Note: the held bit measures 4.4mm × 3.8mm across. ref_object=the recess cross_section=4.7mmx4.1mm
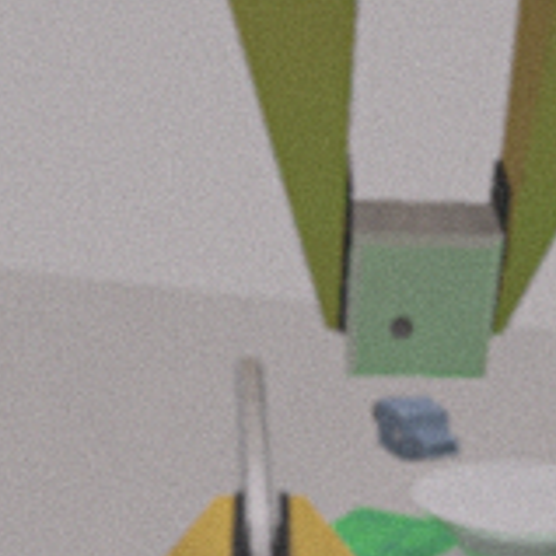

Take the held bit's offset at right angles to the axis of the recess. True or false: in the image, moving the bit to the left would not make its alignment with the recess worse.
False
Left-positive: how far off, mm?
24 mm
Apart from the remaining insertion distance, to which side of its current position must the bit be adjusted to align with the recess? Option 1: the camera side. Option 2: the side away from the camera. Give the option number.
2
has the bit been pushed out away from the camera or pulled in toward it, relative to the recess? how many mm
pulled in toward the camera, 10 mm
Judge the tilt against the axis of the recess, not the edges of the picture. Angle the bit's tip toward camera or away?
away
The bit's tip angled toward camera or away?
toward
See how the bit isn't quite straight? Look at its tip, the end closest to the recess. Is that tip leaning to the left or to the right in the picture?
Left
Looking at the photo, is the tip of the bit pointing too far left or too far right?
It's pointing too far left.
